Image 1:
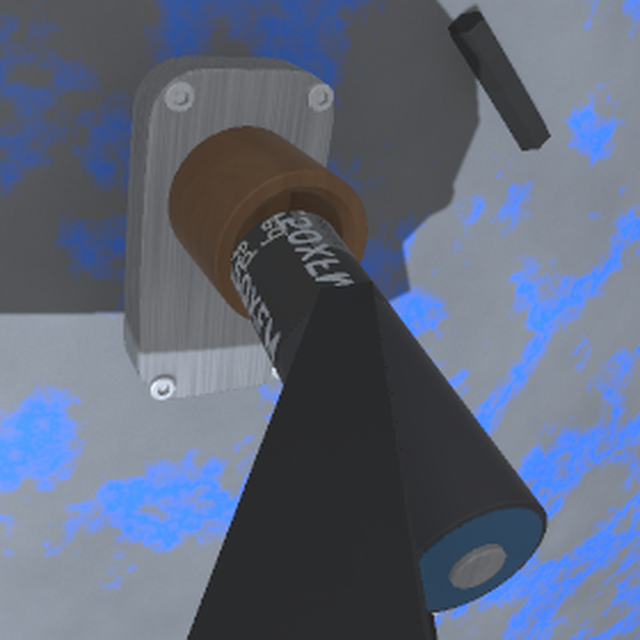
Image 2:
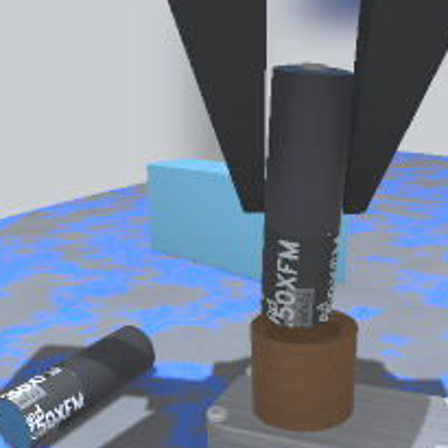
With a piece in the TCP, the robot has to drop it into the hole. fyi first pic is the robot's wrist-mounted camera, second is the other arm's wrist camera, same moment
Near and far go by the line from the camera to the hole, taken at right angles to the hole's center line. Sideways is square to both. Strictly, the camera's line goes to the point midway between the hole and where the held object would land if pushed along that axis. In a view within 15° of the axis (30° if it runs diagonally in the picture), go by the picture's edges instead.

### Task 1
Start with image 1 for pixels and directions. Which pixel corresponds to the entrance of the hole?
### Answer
(295, 251)

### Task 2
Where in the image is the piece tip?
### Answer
(285, 261)

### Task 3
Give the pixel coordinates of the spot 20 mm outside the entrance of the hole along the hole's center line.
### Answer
(346, 299)

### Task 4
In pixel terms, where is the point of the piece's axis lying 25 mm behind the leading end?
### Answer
(336, 343)

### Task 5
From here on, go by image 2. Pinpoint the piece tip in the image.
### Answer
(295, 310)

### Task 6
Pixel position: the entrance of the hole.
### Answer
(304, 323)

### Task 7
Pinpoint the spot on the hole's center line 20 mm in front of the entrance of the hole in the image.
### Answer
(305, 260)

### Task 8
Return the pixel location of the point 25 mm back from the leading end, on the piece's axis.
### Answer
(301, 231)

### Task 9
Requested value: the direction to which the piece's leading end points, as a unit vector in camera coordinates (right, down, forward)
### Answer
[-0.07, 0.84, 0.54]

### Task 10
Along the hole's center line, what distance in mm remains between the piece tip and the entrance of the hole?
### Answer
5.8 mm

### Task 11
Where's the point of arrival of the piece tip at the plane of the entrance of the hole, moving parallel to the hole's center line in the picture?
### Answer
(295, 328)

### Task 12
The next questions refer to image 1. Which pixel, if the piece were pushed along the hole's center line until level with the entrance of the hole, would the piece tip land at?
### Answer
(272, 247)

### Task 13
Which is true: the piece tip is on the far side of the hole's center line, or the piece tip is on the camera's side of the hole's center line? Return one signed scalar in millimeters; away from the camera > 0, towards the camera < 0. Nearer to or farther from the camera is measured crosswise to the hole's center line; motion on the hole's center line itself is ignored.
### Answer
-4.4

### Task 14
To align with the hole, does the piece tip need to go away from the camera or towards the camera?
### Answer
away

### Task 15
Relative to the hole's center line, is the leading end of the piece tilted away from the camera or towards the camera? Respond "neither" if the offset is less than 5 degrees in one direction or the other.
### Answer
neither

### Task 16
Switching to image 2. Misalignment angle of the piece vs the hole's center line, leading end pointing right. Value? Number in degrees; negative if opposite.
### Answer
-3
